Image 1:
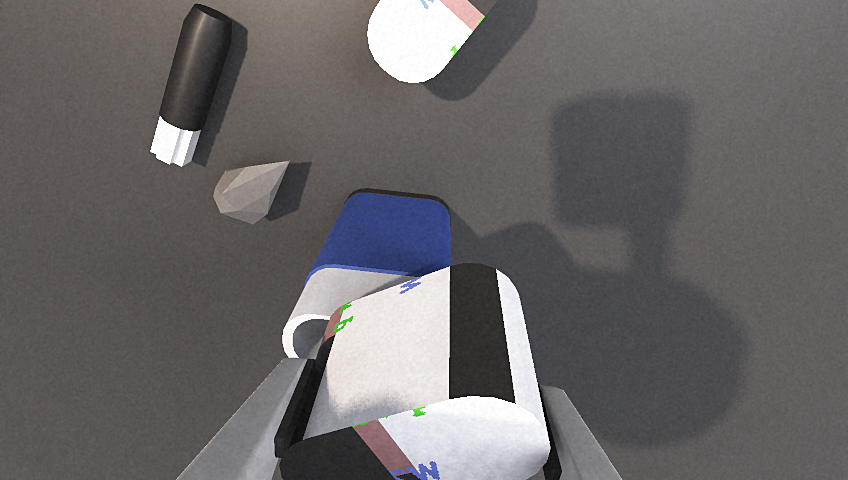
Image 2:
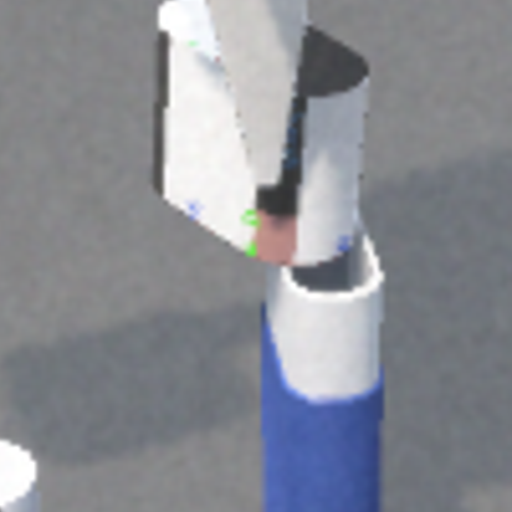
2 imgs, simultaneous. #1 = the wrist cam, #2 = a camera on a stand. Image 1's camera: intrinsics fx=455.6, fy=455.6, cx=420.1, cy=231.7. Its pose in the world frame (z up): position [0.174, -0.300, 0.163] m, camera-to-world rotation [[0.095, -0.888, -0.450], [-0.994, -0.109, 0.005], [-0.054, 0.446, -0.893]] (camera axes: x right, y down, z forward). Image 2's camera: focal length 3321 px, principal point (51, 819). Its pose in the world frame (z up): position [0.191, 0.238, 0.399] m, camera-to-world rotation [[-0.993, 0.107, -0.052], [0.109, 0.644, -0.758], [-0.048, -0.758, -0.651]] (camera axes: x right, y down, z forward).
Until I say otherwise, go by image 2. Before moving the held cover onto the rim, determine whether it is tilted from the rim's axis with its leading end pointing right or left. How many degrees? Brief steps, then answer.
Leading end at (252, 209)
10 mm back along its center line: (255, 161)
If it were straight, that would be at (251, 161)
The difference has a component of 3.5 px right
At about 5.42 px/mm, that's 3.5 / 5.42 = 0.6 mm
Its tail end leans asin(0.6 / 10) = 3° that way, so its leading end points left
Final answer: 3° left
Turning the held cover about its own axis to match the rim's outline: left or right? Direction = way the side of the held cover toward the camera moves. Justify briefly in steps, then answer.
Across its leading end, its midline runs from (204, 227) to (298, 191)
Matched to the rim, that would run from (191, 211) to (312, 206)
So it's rolled about 31° right
Final answer: Left
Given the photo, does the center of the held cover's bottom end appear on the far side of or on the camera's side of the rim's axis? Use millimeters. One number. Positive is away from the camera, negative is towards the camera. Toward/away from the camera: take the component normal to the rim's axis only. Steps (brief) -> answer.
Image 2: leading end at (252, 209), rim at (321, 243)
Image 1: leading end at (421, 321), rim at (364, 349)
Let g be the gap along the axis, d the offset away from image 2's camera, and s the offset to the right in image 2
s ≈ -12.9 mm
In image 2 it looks 6.4 mm out along the axis: 0.86 g + 0.51 d + 0.01 s = 6.4
In image 1 it looks 10.8 mm across the axis (right is positive): 1.0 d - 0.02 s = 10.8
Solving: g = 1.3 mm, d = 10.5 mm
Final answer: 10.5
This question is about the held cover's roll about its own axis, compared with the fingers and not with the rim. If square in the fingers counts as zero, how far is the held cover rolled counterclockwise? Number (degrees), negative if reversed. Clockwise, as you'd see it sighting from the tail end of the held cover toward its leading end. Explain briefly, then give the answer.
Across its leading end, its midline runs from (204, 227) to (298, 191)
Square in the fingers, that would run from (191, 211) to (312, 206)
So it's rolled about 31° counterclockwise
Final answer: 31
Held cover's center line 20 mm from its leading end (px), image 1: (414, 393)
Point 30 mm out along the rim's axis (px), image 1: (337, 462)
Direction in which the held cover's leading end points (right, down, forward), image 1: [0.06, -0.50, 0.86]
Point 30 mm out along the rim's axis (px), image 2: (322, 96)
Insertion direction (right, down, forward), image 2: [0.05, 0.76, 0.65]
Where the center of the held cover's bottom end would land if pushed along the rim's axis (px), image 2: (252, 214)
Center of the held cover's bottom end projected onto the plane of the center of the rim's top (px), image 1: (421, 318)
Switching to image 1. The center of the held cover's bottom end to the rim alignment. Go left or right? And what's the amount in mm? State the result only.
11.7 mm left
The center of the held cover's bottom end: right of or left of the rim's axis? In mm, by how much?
11.7 mm right
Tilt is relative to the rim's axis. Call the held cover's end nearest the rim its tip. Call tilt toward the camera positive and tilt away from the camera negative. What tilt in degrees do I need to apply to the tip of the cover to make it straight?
-4°
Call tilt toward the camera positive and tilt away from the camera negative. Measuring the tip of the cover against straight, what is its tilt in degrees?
+4°
